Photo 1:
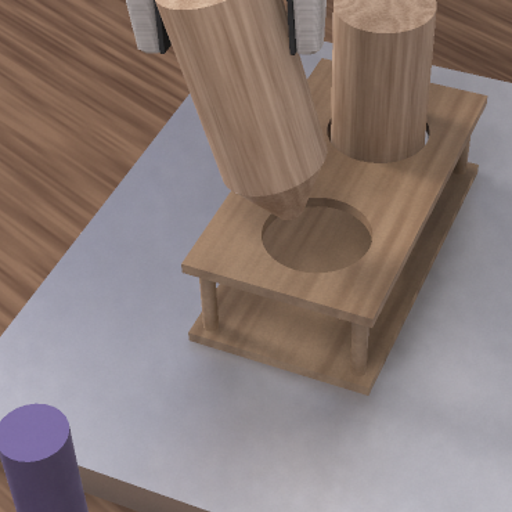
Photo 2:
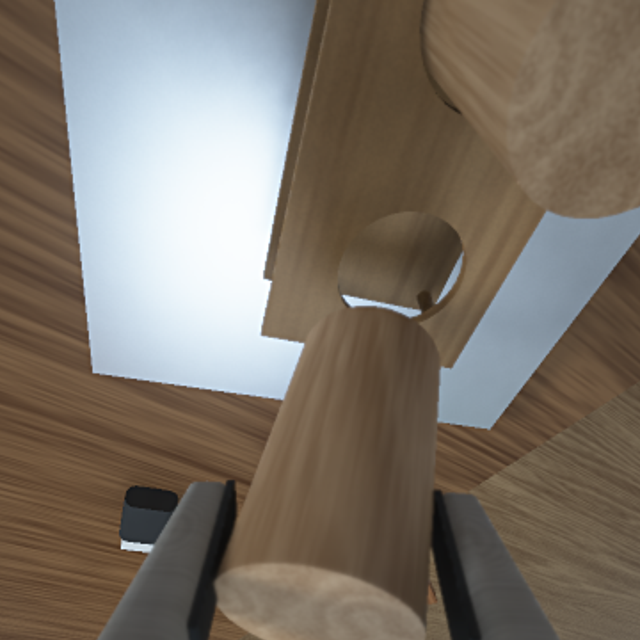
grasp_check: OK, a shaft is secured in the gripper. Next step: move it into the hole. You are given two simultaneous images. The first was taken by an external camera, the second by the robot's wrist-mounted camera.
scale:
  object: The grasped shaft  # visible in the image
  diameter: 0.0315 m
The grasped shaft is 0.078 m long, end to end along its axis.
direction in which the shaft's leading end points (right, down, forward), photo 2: [0.20, -0.71, 0.68]
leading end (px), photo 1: [291, 212]
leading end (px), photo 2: [379, 319]
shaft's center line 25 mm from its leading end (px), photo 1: [268, 144]
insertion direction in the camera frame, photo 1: [0.03, 0.68, 0.73]
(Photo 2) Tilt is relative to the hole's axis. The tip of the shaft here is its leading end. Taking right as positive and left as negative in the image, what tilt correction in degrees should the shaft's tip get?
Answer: -14°
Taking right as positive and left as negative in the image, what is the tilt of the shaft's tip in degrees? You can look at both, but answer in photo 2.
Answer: 14°
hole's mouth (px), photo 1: [316, 234]
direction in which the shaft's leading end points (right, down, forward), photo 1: [0.28, 0.70, 0.65]
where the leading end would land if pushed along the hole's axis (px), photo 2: [373, 292]
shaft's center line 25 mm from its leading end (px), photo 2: [366, 383]
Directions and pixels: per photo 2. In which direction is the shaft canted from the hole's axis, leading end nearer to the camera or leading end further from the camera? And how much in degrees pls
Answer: further, 7°
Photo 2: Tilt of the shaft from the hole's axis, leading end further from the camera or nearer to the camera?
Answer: further
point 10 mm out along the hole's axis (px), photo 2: [408, 297]
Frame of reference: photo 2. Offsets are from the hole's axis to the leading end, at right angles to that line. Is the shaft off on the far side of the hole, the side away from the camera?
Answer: Yes
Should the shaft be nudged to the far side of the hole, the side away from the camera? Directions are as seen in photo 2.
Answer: No
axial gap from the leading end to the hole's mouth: 12.4 mm
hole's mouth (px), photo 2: [401, 275]
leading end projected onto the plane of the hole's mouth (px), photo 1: [291, 242]
